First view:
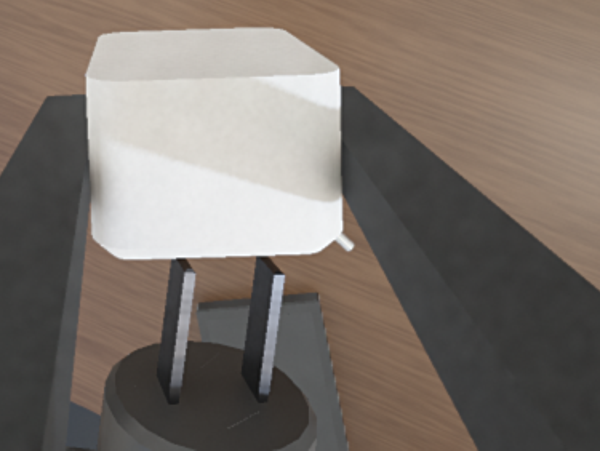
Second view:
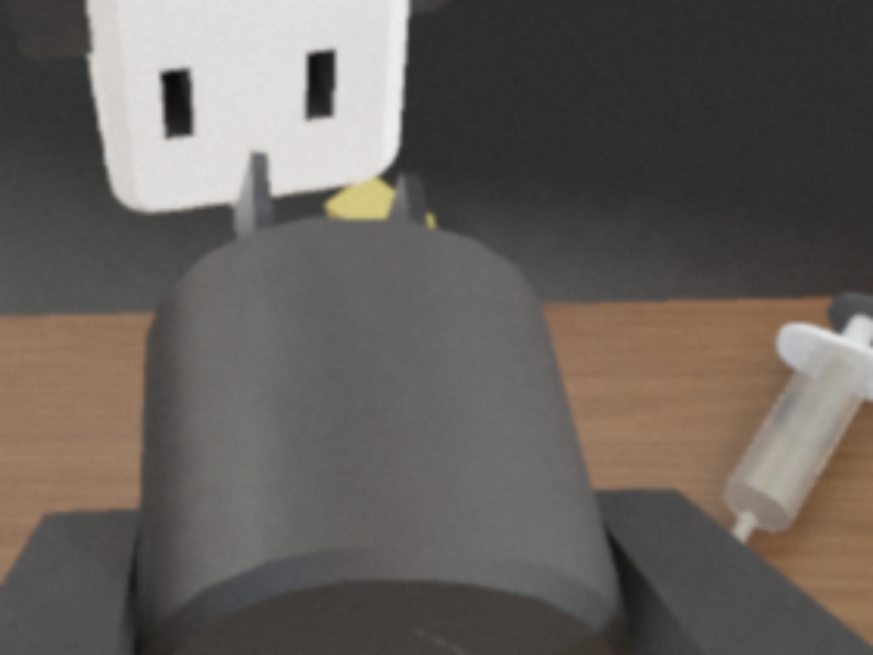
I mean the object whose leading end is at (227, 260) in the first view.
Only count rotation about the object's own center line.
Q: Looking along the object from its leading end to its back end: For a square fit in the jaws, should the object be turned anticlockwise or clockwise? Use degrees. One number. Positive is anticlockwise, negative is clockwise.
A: -13
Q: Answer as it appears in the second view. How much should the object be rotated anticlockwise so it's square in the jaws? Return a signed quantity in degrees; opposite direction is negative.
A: 13
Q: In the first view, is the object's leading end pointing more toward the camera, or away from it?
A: toward
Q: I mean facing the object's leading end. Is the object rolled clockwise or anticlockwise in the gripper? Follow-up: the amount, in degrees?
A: anticlockwise, 13°
